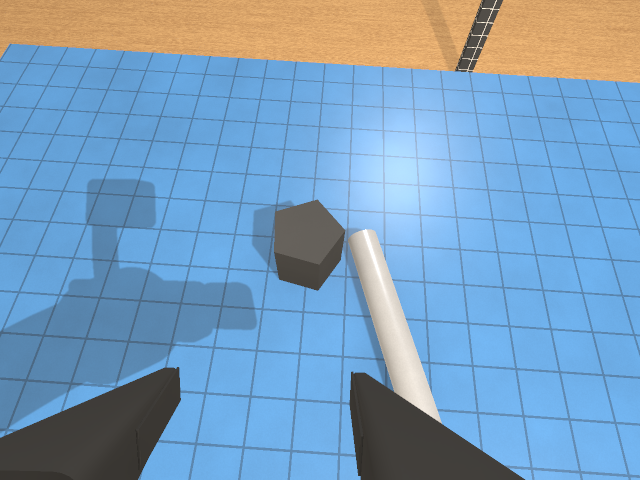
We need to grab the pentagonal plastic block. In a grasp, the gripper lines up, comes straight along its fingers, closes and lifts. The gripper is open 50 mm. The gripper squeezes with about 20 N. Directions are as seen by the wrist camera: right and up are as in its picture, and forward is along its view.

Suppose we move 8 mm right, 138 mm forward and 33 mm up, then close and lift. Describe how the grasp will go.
It's held firmly, and lifts cleanly.

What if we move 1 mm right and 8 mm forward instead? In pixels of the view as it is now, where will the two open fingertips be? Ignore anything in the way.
[192, 374] and [352, 378]

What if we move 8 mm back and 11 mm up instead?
[170, 354] and [352, 359]

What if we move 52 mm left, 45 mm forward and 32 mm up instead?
[91, 264] and [214, 267]

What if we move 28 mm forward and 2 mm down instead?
[207, 360] and [344, 364]
